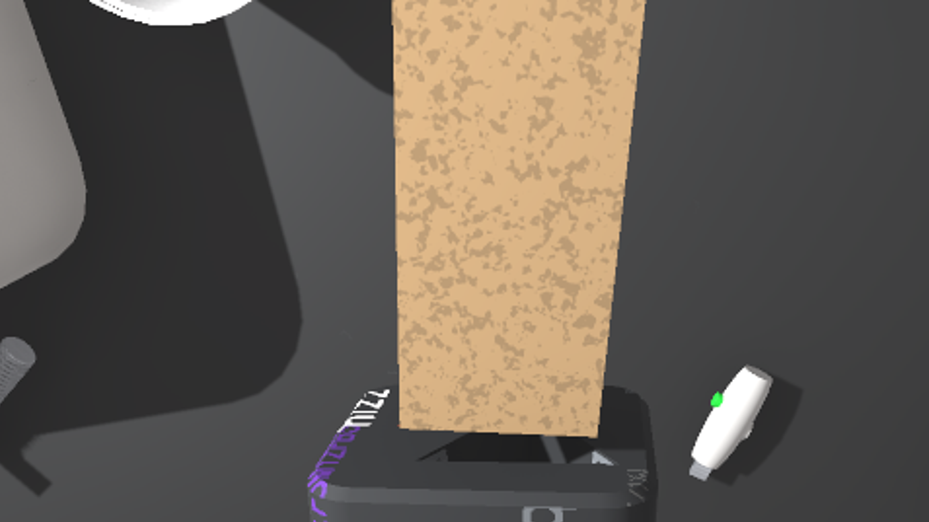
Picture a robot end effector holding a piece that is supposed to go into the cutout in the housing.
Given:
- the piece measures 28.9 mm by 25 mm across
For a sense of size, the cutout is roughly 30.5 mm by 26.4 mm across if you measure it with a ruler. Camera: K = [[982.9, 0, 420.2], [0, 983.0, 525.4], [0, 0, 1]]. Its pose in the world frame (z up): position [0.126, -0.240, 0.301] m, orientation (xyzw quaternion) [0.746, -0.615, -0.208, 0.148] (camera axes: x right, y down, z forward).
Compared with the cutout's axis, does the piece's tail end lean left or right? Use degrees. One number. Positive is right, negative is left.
3

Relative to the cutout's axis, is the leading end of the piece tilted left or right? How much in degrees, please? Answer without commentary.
left, 3°

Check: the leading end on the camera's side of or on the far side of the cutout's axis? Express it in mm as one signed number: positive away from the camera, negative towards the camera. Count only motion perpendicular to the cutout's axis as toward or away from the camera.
-1.1

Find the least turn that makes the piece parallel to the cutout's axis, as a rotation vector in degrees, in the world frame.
[-1, 7, 4]

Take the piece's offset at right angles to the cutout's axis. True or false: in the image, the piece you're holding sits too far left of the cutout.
True

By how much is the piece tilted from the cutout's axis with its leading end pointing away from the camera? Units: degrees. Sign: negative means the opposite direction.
7

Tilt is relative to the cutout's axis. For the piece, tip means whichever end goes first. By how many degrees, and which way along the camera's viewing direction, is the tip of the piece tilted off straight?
7° away from the camera

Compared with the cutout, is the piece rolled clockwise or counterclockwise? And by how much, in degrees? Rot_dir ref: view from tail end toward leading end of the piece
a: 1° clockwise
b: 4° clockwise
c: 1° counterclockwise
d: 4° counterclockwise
d

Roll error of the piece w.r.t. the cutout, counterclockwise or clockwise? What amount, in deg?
counterclockwise, 4°

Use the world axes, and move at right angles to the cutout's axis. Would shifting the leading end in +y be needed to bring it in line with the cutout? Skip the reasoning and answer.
no

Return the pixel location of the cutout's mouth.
[519, 440]

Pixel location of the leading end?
[499, 406]

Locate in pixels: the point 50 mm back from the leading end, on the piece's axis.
[515, 49]

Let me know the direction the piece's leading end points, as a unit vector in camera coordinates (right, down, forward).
[0.00, 0.83, 0.56]

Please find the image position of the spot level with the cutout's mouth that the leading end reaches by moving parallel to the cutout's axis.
[499, 443]

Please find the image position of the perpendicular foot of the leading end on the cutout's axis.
[519, 403]
